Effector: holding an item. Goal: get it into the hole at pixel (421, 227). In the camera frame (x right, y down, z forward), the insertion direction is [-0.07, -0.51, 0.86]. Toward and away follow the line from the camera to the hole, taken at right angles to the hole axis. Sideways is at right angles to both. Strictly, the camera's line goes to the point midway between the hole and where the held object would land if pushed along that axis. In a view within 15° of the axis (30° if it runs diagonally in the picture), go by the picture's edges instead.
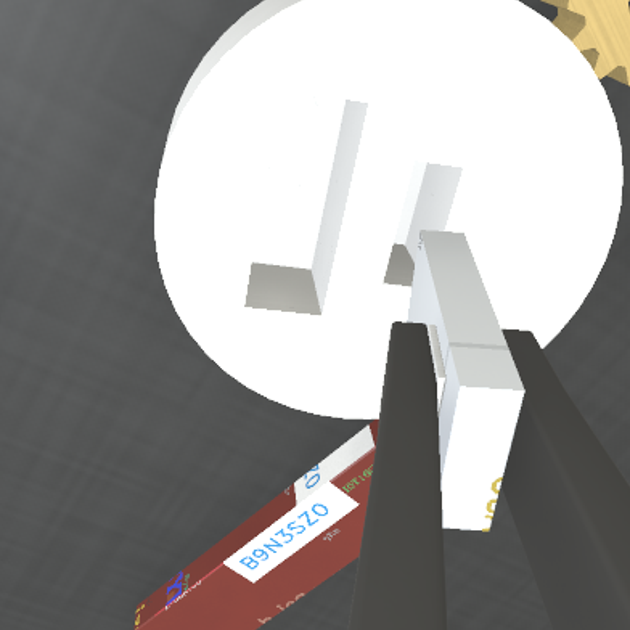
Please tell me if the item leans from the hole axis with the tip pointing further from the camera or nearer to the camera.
further
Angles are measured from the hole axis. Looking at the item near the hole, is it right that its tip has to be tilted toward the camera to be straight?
Yes
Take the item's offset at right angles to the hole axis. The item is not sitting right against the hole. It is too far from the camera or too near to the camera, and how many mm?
Too far from the camera, by 11 mm.
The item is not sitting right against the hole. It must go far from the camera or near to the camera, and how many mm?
Near to the camera, by 11 mm.
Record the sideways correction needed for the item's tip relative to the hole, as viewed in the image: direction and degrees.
Left, 6°
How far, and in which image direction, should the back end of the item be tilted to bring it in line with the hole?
6° to the right
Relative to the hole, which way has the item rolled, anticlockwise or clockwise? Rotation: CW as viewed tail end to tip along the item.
anticlockwise
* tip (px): (432, 289)
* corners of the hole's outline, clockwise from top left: (414, 160), (463, 167), (427, 288), (382, 283)
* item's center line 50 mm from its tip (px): (461, 406)
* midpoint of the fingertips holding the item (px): (454, 368)
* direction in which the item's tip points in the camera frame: [0.06, -0.50, 0.86]
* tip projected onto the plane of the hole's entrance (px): (422, 270)
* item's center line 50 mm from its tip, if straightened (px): (494, 406)
